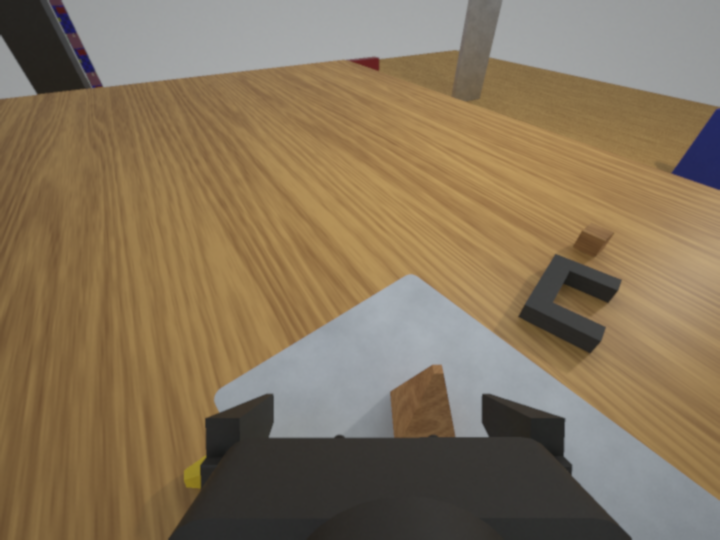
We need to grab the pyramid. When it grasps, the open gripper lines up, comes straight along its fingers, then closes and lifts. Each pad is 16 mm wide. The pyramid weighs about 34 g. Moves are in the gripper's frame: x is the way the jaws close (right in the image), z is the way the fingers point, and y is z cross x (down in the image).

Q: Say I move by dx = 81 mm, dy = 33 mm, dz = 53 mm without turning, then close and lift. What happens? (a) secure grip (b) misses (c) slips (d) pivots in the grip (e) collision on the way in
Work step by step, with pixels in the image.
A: Open fingertips: (411, 417) and (567, 417)
Their height above the table: 21 mm
Way in: a finger hits the pyramid at (412, 416).
Answer: e

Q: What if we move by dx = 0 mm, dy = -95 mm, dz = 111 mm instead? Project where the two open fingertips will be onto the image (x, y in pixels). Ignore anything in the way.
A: (306, 238) and (434, 238)

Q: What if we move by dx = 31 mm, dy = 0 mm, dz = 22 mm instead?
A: (335, 390) and (519, 390)
